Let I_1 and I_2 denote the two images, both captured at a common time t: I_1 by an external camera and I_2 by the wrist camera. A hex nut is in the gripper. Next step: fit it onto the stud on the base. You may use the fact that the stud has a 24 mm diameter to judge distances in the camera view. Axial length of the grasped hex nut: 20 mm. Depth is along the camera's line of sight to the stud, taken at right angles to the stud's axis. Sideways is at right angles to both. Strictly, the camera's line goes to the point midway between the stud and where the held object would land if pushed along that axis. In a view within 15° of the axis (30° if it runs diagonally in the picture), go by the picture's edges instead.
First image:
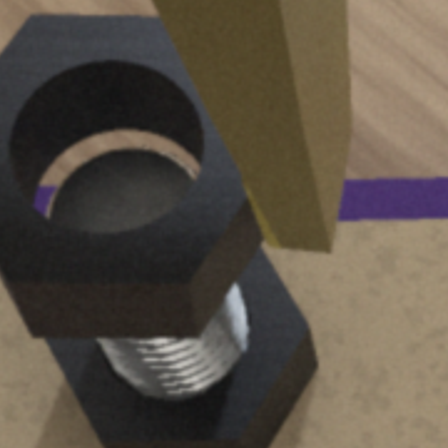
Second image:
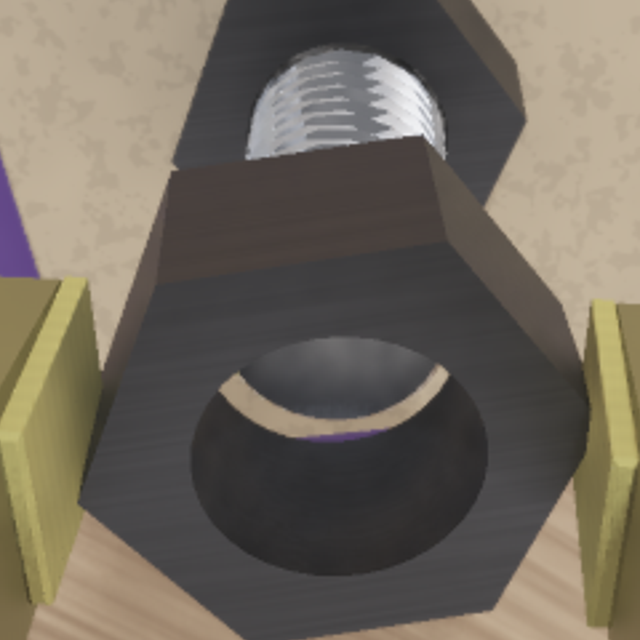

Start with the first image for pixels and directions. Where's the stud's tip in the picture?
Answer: (126, 216)
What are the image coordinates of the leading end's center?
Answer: (123, 209)
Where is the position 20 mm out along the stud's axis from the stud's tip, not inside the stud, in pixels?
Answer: (98, 152)
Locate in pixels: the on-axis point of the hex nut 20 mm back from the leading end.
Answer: (107, 146)
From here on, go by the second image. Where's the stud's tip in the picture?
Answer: (333, 328)
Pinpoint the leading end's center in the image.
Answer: (331, 336)
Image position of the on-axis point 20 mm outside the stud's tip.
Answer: (323, 450)
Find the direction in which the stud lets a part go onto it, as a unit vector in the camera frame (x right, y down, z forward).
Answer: [-0.02, -0.58, 0.81]
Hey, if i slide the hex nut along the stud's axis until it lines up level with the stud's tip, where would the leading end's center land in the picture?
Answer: (332, 326)
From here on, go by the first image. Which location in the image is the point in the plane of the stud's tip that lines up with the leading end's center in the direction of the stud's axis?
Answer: (126, 215)
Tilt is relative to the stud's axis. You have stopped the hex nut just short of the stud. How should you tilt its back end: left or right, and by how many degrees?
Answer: Left, 4°
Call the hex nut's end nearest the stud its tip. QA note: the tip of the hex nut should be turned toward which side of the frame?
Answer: Right
